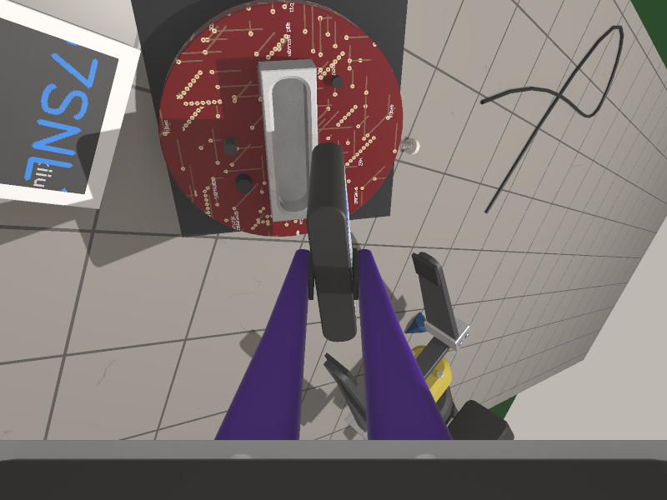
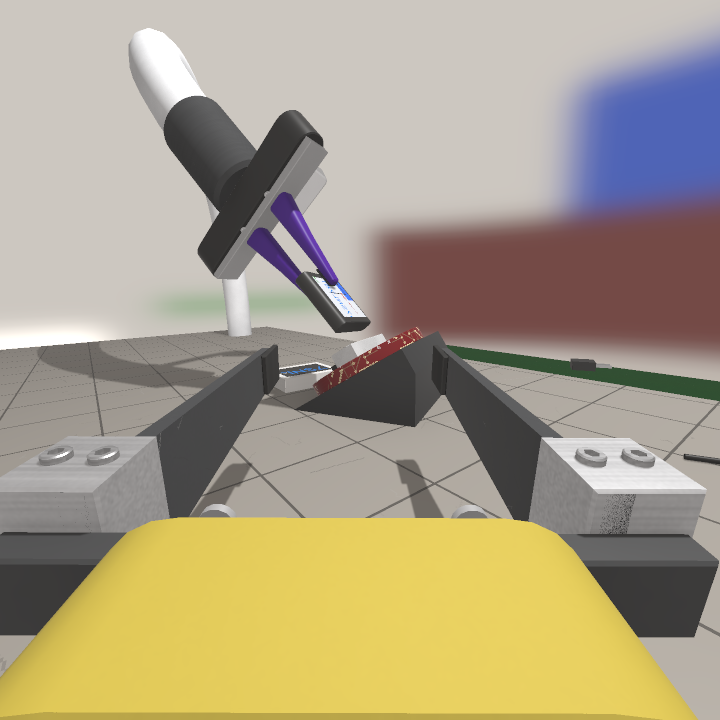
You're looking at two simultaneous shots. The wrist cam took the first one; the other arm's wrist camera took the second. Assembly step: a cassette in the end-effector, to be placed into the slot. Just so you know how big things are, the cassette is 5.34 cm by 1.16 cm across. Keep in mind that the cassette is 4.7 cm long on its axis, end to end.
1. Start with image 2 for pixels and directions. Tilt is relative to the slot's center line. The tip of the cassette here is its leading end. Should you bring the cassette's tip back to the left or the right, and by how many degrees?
The left, 9°
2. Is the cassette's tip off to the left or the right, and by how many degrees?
The right, 9°
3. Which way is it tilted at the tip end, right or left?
right
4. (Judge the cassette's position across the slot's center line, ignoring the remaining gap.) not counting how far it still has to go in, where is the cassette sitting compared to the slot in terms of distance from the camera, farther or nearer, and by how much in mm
nearer, 23.7 mm
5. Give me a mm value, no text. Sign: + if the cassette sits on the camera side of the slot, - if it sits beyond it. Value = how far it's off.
23.7
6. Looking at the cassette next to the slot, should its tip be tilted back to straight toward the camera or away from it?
Its tip should be tilted back away from the camera.
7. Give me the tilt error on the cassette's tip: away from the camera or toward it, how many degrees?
Toward the camera, 6°
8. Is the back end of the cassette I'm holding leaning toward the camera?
No.
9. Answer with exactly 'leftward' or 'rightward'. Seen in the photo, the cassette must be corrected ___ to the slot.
leftward
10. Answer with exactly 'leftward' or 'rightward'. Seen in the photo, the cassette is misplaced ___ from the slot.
rightward
